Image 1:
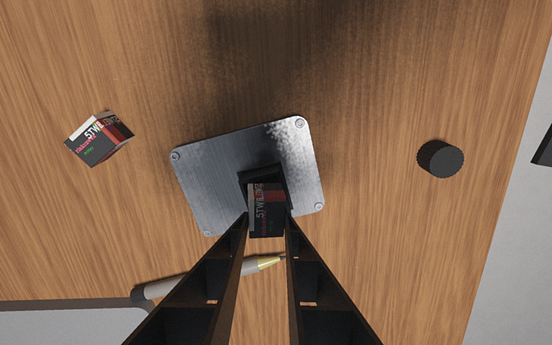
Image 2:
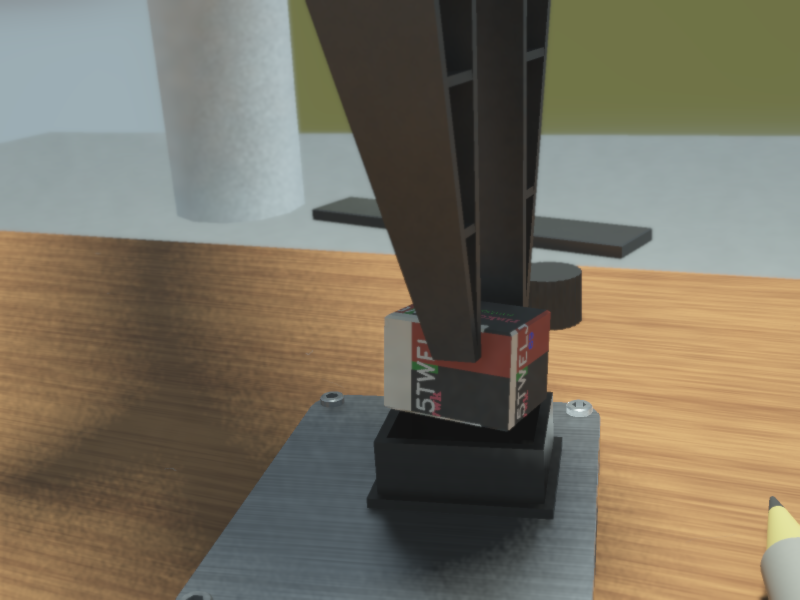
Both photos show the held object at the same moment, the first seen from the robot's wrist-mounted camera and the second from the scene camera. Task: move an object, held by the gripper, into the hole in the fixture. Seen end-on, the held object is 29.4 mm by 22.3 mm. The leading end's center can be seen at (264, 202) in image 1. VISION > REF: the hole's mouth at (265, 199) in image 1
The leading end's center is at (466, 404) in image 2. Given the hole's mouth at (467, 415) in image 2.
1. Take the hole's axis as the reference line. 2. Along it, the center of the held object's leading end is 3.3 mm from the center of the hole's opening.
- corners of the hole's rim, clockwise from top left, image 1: (242, 183), (276, 175), (287, 214), (255, 222)
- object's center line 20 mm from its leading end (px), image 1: (266, 217)
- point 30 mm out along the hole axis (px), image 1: (264, 222)
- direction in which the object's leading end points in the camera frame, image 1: [-0.12, -0.38, 0.92]
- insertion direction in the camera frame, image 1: [-0.02, -0.36, 0.93]
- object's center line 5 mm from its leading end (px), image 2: (466, 383)
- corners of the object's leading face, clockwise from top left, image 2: (387, 407), (431, 380), (543, 400), (506, 431)
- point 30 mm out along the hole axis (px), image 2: (461, 289)
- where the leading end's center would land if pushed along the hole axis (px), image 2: (466, 417)
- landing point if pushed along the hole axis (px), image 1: (264, 199)

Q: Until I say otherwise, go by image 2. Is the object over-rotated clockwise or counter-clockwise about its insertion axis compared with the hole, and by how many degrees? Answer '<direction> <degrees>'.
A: clockwise 16

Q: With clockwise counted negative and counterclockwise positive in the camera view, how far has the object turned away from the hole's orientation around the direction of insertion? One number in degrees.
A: -16°

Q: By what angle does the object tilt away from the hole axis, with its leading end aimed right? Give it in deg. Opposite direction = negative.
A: -4

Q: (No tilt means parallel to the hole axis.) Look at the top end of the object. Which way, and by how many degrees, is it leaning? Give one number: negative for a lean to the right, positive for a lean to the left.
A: -4°

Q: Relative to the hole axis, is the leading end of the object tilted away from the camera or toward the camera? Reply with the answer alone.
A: toward

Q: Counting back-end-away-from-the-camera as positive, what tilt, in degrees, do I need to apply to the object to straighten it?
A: -5 degrees

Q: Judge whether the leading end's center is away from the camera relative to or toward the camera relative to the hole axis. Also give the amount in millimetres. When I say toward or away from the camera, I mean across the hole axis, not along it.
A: toward, 1.0 mm

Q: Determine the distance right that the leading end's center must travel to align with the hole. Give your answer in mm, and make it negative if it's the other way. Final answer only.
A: 0.1
